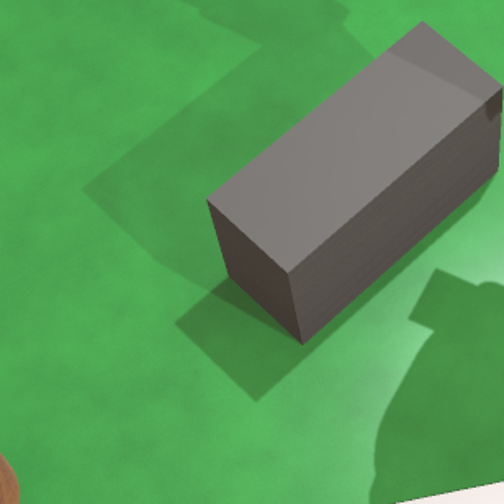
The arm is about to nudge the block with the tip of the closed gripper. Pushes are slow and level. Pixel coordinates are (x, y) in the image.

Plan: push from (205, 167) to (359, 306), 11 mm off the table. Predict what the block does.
It slides, and turns counterclockwise by about 50° (seen from above).
